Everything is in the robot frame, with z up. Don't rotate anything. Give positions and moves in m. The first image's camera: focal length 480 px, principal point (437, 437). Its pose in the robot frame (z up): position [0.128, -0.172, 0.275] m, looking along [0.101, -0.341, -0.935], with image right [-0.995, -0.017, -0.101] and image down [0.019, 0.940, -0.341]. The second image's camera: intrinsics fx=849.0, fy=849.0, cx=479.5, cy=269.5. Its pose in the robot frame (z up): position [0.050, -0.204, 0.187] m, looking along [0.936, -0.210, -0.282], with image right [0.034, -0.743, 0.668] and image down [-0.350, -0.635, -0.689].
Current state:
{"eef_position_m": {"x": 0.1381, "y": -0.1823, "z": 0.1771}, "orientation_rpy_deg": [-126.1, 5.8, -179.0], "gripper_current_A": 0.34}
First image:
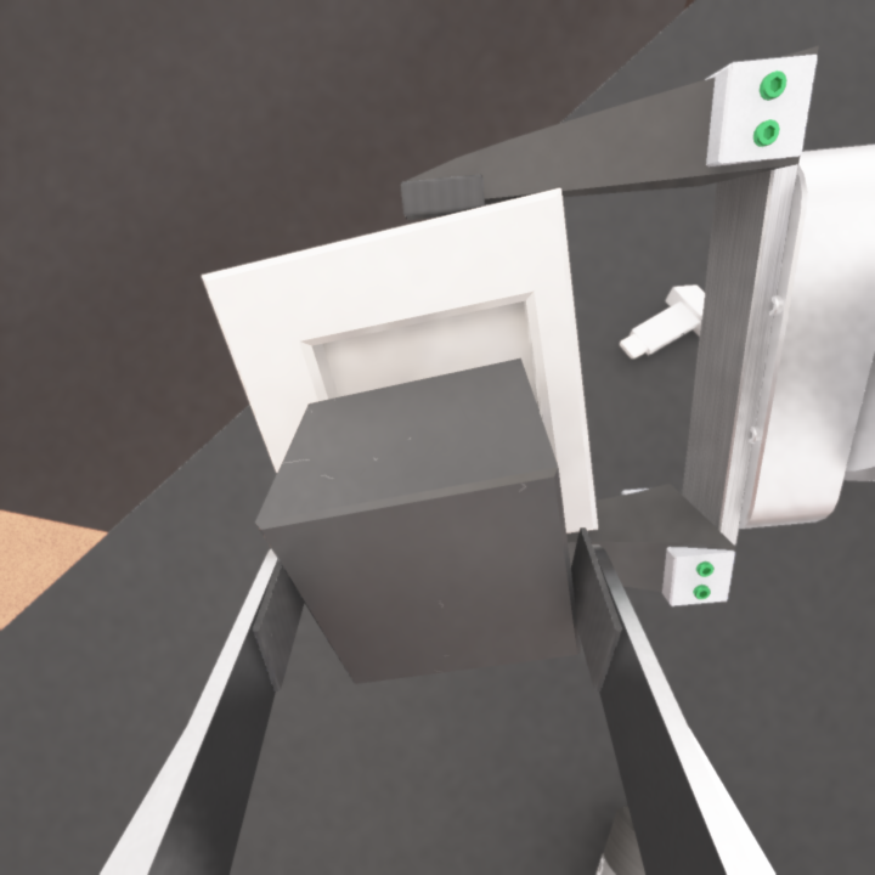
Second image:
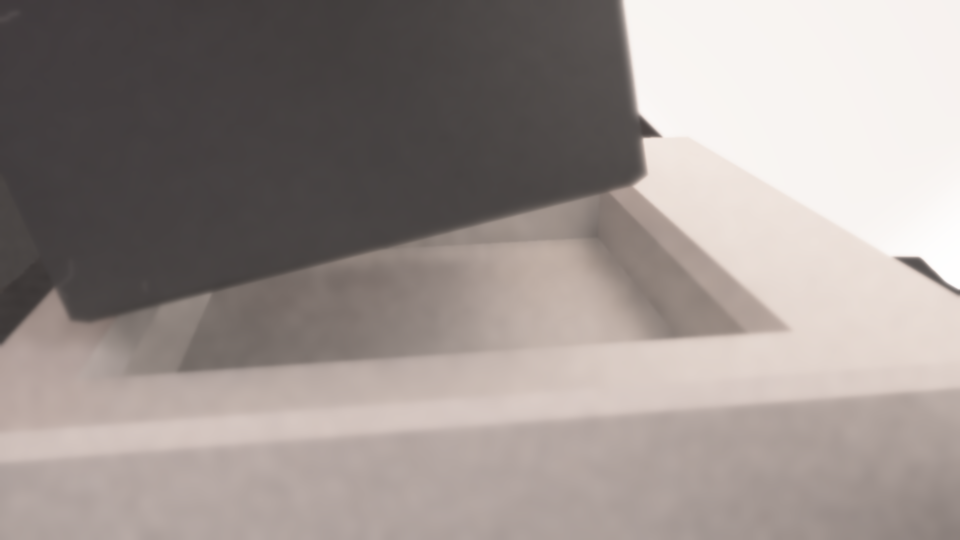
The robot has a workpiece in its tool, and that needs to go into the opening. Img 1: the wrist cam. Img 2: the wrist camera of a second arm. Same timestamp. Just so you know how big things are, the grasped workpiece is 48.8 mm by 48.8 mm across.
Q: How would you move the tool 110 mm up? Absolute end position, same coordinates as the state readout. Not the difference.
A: {"x": 0.1381, "y": -0.1823, "z": 0.2871}
